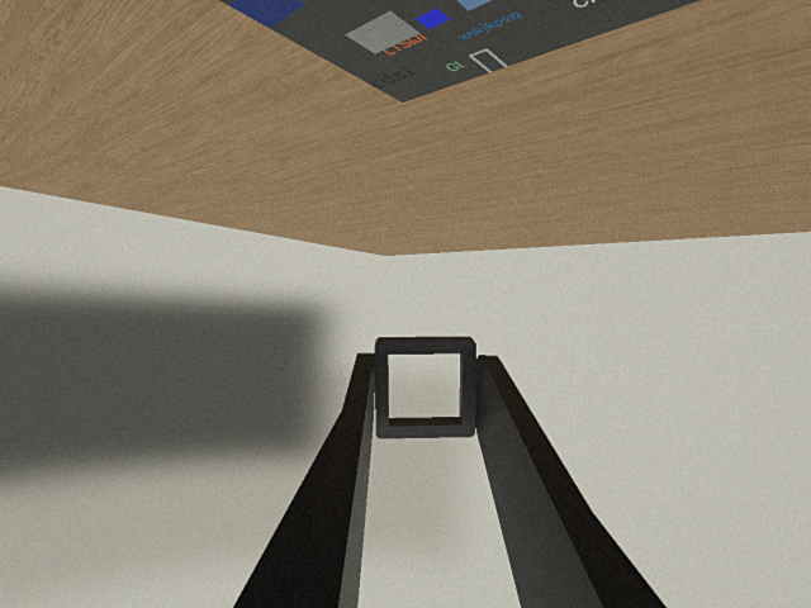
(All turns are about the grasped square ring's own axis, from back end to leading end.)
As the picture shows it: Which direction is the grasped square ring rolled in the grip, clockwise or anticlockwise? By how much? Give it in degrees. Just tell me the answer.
Anticlockwise, 2 degrees
